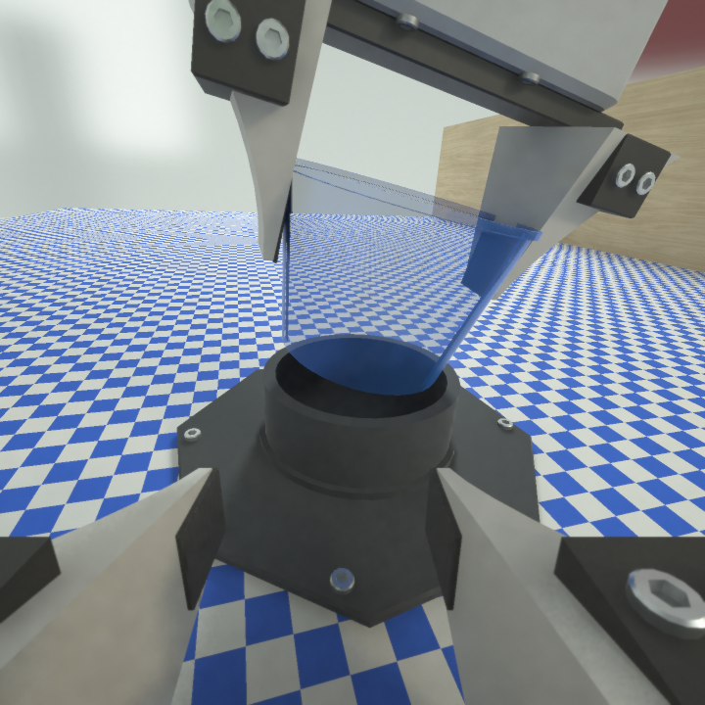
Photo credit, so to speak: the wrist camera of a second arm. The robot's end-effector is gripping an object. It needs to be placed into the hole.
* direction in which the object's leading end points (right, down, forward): [-0.25, 0.86, 0.44]
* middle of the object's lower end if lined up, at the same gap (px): (362, 350)
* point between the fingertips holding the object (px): (383, 275)
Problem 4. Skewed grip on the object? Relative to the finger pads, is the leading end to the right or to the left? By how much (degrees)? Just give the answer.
0°
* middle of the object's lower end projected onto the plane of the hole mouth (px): (359, 367)
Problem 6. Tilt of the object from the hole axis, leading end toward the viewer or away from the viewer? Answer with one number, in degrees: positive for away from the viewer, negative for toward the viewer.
2
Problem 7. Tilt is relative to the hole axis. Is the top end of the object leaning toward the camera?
Yes
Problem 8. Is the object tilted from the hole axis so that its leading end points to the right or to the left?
left
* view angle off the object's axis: 65°
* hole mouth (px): (361, 369)
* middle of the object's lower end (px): (360, 348)
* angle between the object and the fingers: 0°
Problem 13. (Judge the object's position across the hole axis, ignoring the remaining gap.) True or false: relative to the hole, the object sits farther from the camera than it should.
True
